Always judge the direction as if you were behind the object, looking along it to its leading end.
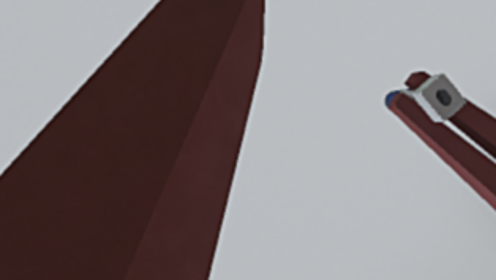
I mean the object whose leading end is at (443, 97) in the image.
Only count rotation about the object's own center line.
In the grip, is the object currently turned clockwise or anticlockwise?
anticlockwise
